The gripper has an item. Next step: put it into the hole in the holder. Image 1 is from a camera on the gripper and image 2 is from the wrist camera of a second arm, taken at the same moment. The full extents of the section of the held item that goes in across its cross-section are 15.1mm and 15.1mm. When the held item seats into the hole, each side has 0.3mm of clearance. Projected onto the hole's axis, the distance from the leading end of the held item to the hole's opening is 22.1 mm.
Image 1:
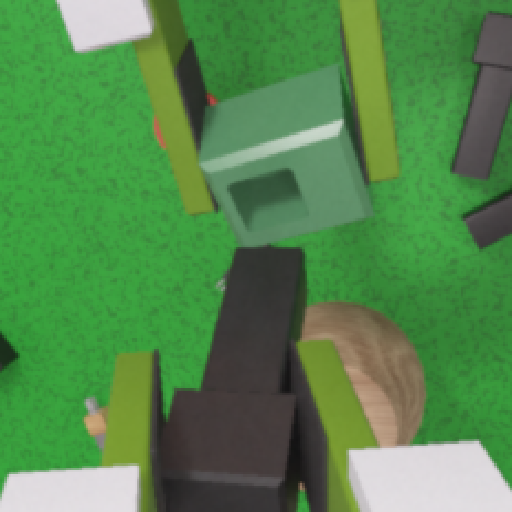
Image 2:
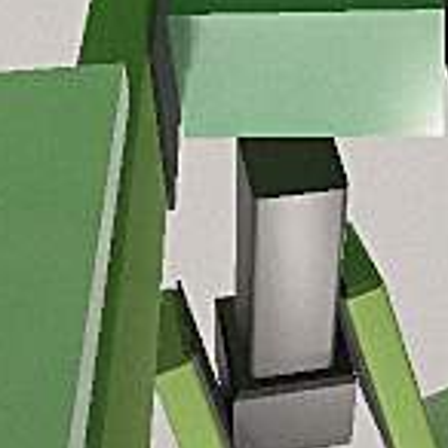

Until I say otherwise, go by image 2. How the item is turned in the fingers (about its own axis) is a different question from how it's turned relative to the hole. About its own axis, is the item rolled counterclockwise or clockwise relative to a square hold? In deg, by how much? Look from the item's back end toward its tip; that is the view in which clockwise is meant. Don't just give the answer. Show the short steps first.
Across its tip, its midline runs from (243, 164) to (338, 152)
Square in the fingers, that would run from (244, 167) to (337, 149)
So it's rolled about 5° counterclockwise
So: 5° counterclockwise
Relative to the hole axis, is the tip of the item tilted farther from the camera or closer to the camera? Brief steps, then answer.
Tip at (291, 158)
50 mm back along its center line: (282, 363)
If it were straight, that would be at (309, 337)
The difference has a component of 24.6 px closer to the camera
At about 5.18 px/mm, that's 24.6 / 5.18 = 4.7 mm
Its back end leans asin(4.7 / 50) = 5° that way, so its tip points farther from the camera
So: Farther
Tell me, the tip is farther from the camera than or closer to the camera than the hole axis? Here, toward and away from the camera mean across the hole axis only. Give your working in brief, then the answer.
Image 2: tip at (291, 158), hole at (280, 69)
Image 1: tip at (271, 274), hole at (268, 201)
Let g be the gap along the axis, d the offset away from image 2's camera, and s the offset to the right in image 2
s ≈ 0.3 mm
In image 2 it looks 13.9 mm out along the axis: 0.69 g - 0.72 d = 13.9
In image 1 it looks 15.6 mm out along the axis: 0.64 g + 0.75 d - 0.17 s = 15.6
Solving: g = 22.2 mm, d = 1.9 mm
So: Farther
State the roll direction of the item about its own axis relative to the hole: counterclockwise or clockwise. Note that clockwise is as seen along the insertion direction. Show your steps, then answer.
Across its tip, its midline runs from (243, 164) to (338, 152)
Matched to the hole, that would run from (243, 155) to (340, 161)
So it's rolled about 14° clockwise
So: Clockwise
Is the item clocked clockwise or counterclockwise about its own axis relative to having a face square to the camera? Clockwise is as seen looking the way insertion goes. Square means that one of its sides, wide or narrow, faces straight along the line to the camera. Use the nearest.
Clockwise
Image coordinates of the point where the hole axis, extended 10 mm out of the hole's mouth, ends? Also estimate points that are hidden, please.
(285, 116)
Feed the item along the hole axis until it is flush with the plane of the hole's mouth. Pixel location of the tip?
(281, 58)
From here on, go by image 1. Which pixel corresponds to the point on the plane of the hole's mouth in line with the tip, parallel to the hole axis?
(271, 207)
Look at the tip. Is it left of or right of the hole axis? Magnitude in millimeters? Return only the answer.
0.7 mm right
